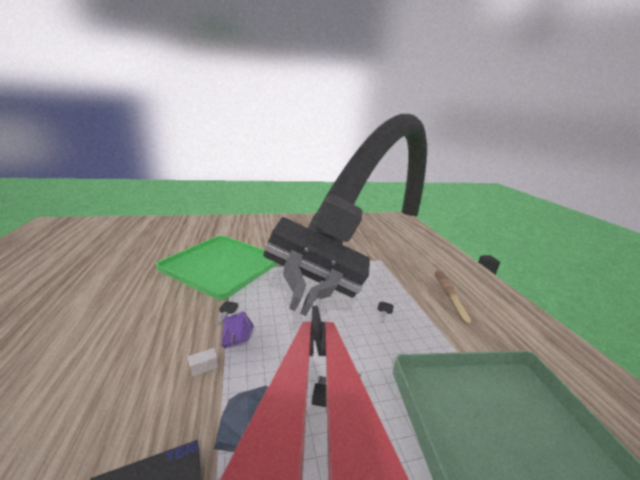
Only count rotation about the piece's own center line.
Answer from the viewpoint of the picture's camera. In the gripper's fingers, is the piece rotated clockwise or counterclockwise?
counterclockwise
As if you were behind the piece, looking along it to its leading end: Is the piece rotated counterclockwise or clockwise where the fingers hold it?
counterclockwise
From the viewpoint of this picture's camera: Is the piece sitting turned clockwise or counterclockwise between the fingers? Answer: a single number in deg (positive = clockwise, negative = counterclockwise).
-11.7
